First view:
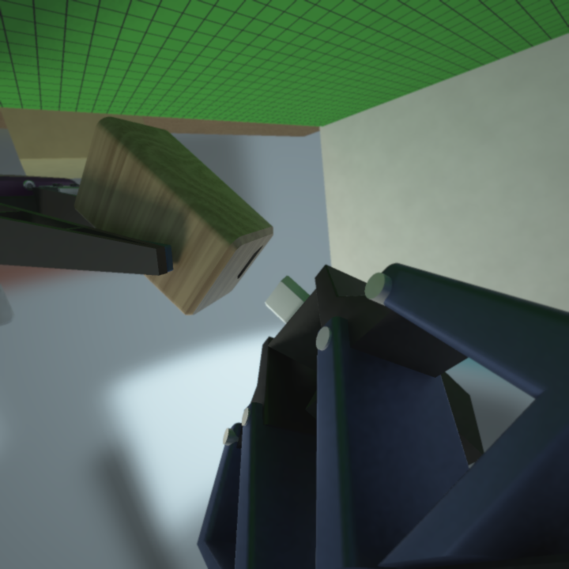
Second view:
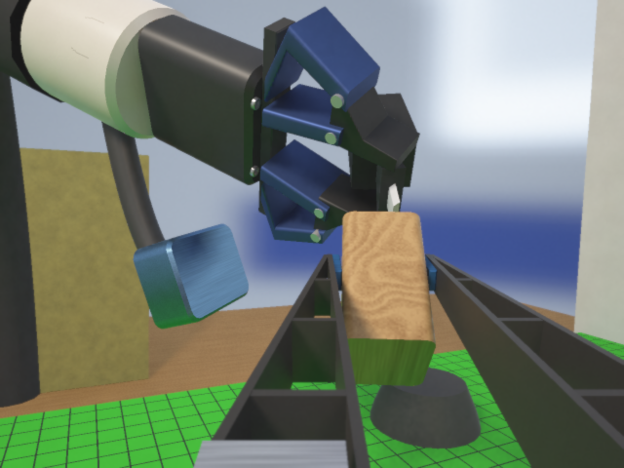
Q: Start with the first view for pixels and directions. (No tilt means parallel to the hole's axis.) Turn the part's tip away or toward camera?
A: toward
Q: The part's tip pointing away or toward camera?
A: away
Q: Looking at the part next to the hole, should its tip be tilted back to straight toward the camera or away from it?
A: Its tip should be tilted back toward the camera.
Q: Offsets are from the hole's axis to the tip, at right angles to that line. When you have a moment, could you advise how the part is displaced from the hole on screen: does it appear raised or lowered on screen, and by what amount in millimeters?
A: Lowered, 1 mm
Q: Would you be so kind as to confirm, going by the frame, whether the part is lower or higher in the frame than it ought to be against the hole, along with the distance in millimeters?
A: Lower, 1 mm
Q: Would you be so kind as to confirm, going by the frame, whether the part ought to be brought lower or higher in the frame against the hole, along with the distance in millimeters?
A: Higher, 1 mm
